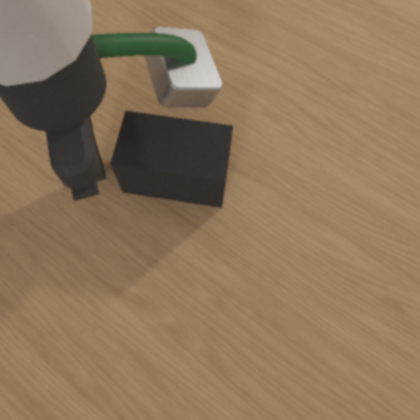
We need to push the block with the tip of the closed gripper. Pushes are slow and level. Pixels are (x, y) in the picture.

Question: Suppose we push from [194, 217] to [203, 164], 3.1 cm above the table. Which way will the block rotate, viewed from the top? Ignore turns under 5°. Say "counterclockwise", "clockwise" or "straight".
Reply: counterclockwise
